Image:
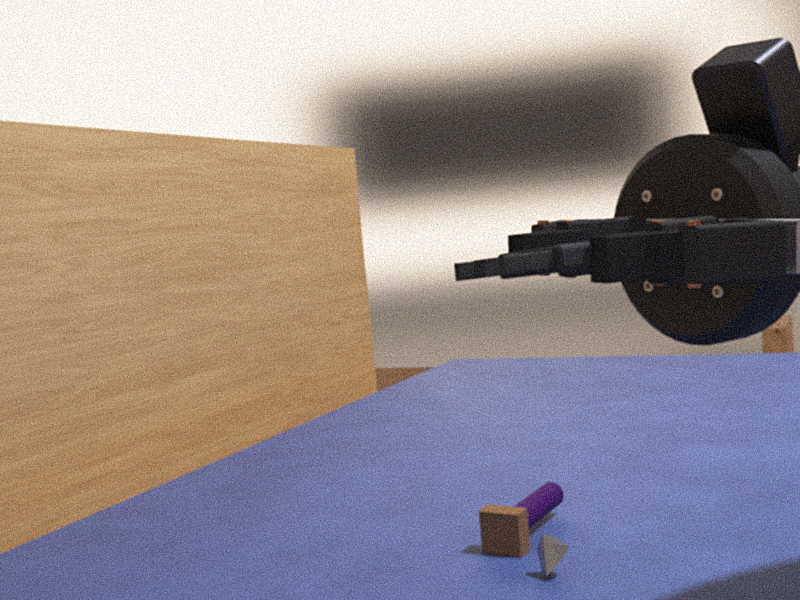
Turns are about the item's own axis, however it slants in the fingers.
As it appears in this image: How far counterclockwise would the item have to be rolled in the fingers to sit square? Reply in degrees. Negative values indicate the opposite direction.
-8

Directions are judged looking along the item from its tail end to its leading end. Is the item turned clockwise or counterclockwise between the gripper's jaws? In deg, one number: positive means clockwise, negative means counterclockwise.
8

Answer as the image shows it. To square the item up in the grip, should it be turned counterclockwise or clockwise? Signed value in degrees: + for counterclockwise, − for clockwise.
-8

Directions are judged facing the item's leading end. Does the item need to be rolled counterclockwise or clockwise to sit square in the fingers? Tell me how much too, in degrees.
clockwise, 8°
